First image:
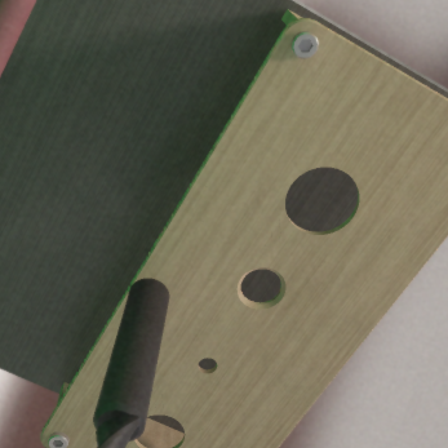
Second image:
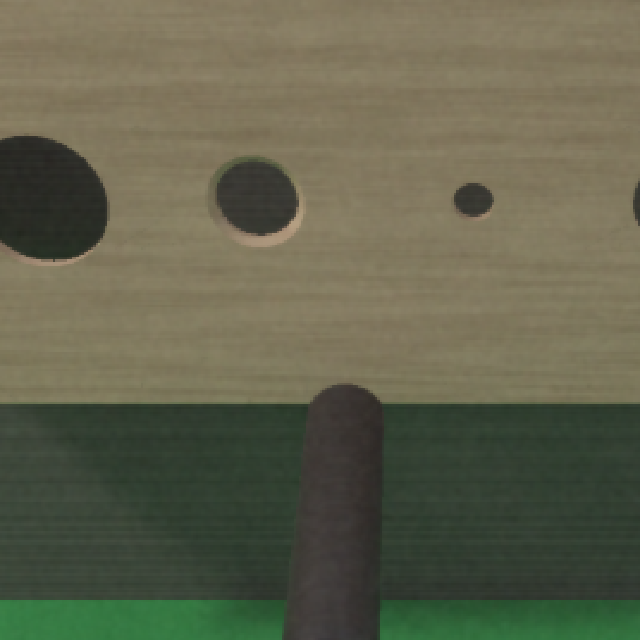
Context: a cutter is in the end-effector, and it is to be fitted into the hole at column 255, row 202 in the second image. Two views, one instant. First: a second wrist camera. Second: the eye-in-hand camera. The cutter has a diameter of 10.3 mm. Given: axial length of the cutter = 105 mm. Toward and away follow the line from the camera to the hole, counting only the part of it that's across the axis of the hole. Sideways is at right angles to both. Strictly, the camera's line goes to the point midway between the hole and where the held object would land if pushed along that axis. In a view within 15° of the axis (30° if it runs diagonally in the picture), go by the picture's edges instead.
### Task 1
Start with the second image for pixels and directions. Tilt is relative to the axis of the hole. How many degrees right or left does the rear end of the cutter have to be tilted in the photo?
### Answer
5.7° left.

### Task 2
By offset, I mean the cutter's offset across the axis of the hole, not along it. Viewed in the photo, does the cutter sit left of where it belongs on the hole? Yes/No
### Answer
No

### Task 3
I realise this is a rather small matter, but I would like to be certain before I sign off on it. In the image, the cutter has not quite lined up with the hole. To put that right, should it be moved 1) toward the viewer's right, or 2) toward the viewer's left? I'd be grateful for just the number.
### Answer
2

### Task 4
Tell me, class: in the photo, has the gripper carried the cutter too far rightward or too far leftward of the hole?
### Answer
It has carried it too far rightward.

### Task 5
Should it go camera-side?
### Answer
Yes.

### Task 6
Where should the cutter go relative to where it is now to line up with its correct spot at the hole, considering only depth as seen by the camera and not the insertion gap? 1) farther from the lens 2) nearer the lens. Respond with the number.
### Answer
2

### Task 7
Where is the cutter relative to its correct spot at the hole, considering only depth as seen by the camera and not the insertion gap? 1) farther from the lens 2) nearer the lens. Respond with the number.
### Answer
1

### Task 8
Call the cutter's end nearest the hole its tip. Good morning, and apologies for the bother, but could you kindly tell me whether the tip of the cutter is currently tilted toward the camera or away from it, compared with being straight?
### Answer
Toward

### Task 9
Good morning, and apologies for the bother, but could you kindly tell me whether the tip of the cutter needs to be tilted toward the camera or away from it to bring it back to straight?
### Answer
Away
